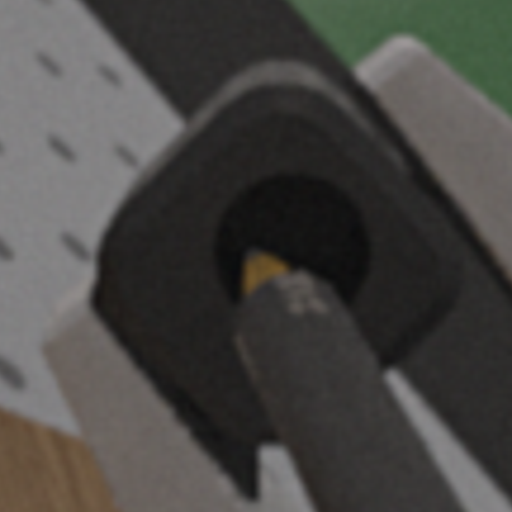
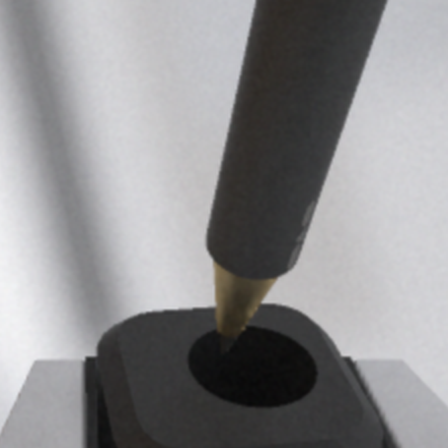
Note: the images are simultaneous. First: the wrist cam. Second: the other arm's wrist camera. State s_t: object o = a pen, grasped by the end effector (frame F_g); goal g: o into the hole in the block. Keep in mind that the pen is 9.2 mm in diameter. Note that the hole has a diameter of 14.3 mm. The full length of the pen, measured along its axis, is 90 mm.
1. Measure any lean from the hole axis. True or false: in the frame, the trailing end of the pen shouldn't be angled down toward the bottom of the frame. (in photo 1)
True
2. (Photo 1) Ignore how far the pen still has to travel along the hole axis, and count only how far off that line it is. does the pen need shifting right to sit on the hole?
yes
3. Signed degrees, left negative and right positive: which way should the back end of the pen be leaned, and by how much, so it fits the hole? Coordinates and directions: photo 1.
-10.5°
